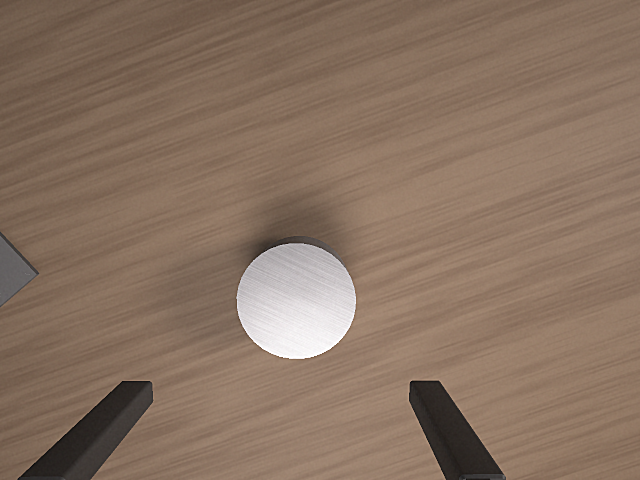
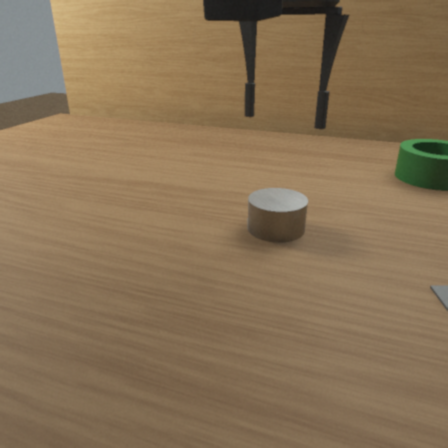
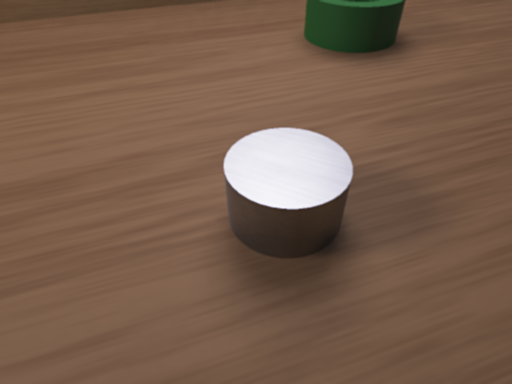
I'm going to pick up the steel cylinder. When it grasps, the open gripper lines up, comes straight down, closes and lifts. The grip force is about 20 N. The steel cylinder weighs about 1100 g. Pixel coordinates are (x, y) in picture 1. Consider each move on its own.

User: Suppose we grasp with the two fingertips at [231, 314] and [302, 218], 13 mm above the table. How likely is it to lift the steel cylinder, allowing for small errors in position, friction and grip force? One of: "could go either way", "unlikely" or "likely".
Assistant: unlikely

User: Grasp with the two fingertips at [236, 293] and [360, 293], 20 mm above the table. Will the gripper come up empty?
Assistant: No.

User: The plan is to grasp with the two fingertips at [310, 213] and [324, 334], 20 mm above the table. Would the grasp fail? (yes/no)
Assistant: yes

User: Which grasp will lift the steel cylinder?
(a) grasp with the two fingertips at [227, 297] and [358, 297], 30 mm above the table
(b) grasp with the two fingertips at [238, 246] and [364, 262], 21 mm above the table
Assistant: (a)

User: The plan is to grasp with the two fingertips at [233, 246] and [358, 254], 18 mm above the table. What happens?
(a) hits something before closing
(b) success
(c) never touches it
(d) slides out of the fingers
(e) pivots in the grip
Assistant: d

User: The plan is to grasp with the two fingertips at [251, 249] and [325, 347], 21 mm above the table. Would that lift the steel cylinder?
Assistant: Yes

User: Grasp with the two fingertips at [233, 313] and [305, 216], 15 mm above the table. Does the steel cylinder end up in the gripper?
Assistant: No

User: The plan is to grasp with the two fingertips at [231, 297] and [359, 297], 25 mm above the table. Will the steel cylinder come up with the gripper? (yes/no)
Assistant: yes

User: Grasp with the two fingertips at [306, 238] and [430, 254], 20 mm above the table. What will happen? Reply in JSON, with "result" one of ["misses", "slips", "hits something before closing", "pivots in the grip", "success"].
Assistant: {"result": "hits something before closing"}
